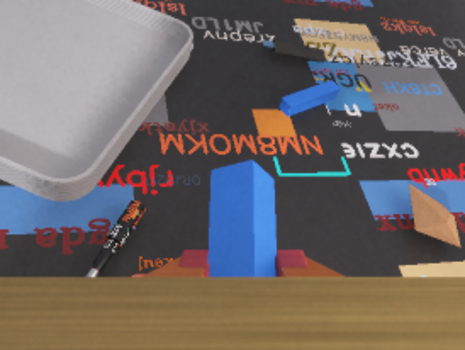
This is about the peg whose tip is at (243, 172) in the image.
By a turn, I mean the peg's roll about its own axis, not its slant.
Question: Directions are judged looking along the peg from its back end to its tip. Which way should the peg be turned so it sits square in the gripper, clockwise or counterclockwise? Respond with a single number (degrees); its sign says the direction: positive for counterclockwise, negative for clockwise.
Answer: -28

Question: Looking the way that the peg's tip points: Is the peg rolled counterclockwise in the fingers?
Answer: yes

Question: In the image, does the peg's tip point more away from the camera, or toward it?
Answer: away
